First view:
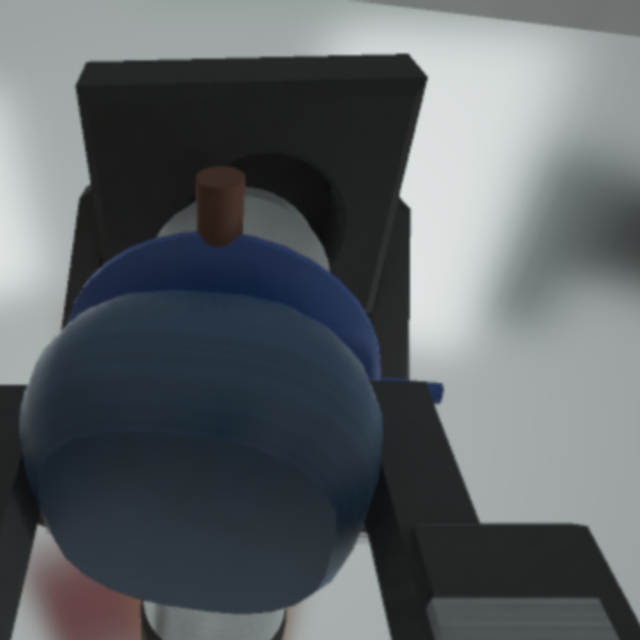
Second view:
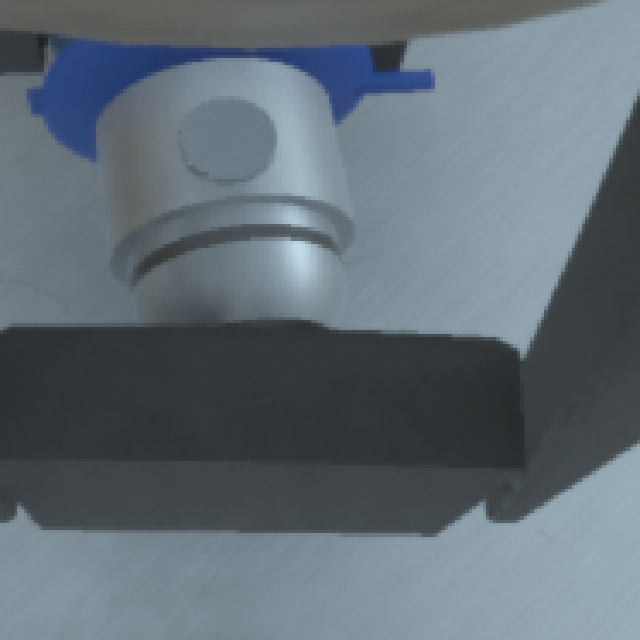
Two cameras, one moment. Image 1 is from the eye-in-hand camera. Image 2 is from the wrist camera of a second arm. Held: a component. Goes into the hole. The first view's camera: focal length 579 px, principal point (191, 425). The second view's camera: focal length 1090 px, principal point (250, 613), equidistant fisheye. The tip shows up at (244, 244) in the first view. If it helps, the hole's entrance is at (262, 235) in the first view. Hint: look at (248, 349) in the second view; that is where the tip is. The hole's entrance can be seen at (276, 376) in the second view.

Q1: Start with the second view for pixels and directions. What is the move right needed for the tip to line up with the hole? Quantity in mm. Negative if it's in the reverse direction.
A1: +4
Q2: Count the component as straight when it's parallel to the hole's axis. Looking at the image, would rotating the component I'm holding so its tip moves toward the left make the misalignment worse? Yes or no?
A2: No
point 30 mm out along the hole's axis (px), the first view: (273, 316)
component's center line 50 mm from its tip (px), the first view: (211, 403)
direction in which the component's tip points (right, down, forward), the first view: [0.17, -0.72, 0.68]
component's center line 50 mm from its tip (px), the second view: (202, 59)
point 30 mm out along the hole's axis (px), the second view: (276, 187)
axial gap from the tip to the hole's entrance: 4 mm
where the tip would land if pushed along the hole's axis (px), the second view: (248, 375)
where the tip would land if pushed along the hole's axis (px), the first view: (243, 235)
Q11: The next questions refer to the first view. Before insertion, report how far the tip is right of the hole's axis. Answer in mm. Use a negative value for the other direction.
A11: -4
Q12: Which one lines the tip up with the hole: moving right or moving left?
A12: right
